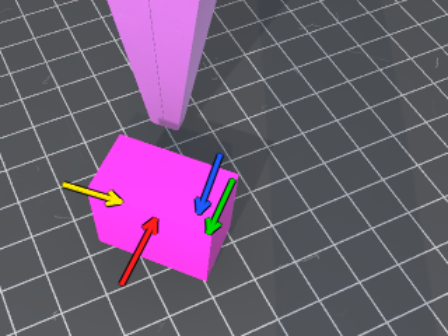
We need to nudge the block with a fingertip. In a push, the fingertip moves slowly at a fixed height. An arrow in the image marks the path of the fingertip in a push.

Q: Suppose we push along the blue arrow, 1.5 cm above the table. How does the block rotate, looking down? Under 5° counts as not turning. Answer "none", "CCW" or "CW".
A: CW

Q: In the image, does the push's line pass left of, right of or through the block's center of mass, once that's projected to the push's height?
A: Right of it

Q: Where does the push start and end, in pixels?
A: From (220, 155) to (199, 211)
